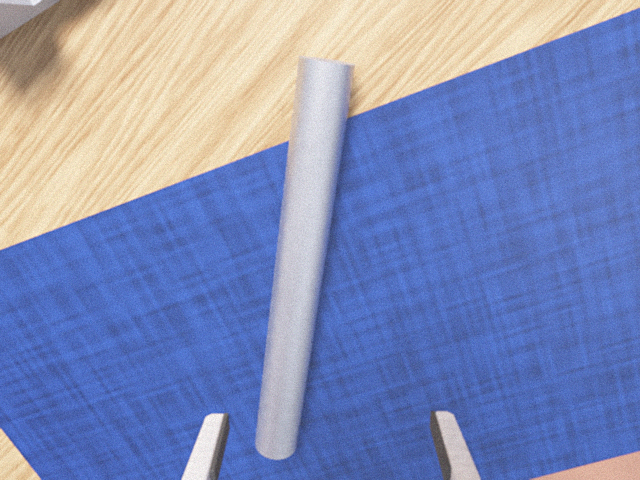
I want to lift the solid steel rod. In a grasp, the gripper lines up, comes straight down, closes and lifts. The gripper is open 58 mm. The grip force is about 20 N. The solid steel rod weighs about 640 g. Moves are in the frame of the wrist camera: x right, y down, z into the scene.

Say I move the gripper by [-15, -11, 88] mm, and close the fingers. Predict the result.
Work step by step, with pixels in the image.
Open fingertips: [230, 329] and [355, 328]
Their height above the table: 25 mm
Way in: clear.
Between the pads: nothing. They close 2 mm short of it.
Answer: The fingers miss it, and close on air.
